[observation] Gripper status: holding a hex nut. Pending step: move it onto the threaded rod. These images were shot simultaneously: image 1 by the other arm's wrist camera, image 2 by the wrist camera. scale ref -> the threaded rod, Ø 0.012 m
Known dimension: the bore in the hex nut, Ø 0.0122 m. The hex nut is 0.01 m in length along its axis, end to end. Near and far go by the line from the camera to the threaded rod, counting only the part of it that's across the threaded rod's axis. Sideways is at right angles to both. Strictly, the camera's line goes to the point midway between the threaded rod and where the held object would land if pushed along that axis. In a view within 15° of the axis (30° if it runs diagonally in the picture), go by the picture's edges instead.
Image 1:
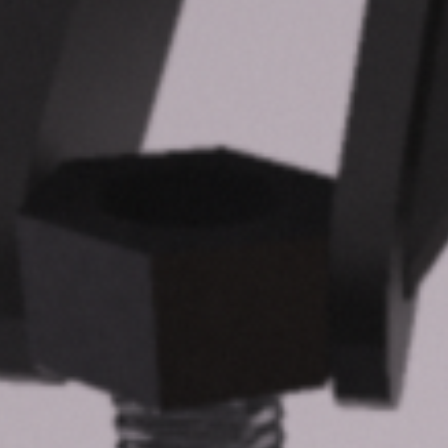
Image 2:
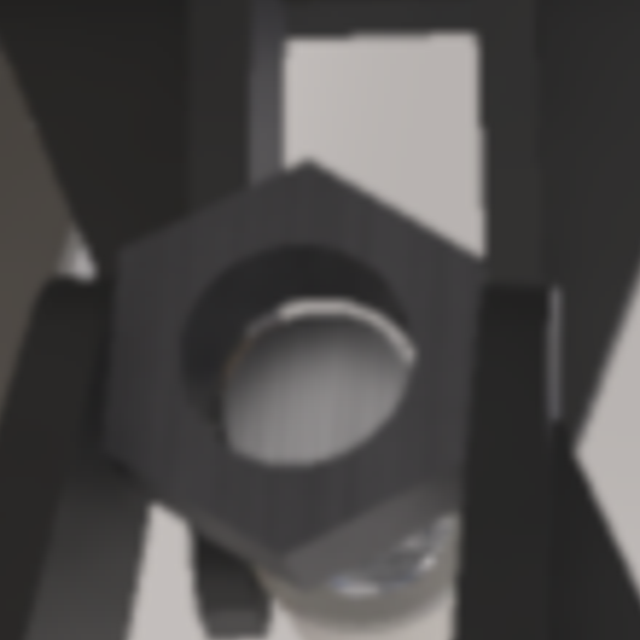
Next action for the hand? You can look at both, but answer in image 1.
It's lined up and straight, so guide it straight on.

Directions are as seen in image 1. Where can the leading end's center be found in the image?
[197, 346]

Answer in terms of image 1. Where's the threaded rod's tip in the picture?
[196, 348]

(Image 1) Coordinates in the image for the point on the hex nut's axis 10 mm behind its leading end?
[189, 199]

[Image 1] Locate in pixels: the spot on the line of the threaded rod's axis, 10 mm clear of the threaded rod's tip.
[188, 201]

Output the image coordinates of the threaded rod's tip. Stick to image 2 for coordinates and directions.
[319, 404]

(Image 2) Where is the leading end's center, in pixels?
[318, 403]

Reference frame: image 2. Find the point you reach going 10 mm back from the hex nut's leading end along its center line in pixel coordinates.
[296, 353]

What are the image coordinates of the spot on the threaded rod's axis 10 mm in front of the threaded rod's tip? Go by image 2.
[298, 354]

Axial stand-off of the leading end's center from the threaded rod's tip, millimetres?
0.2 mm

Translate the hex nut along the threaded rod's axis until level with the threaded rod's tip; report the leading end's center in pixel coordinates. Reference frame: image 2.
[318, 403]

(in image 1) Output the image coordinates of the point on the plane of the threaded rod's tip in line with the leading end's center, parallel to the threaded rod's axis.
[197, 349]
